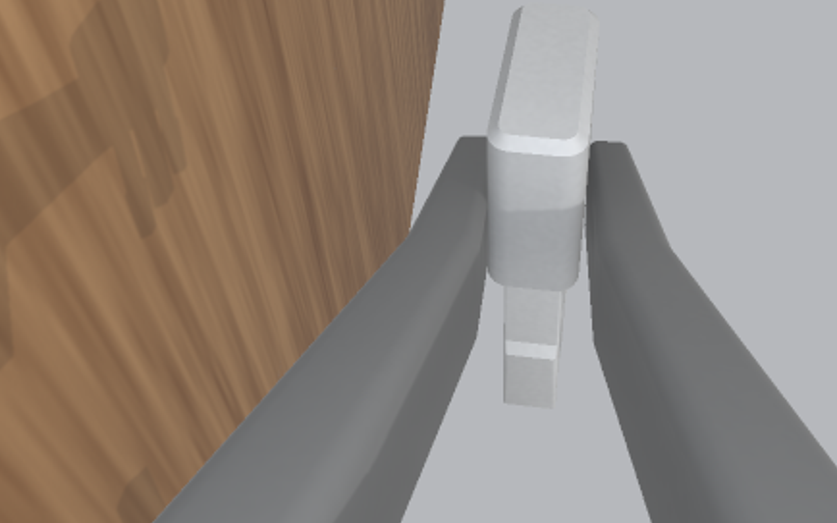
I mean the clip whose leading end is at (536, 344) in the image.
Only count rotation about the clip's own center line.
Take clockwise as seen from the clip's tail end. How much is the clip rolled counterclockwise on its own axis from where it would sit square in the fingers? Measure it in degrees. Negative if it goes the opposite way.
-4
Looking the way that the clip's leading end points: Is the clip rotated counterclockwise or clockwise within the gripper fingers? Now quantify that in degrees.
Clockwise, 4°
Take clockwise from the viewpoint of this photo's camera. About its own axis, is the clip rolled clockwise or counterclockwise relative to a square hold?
Clockwise
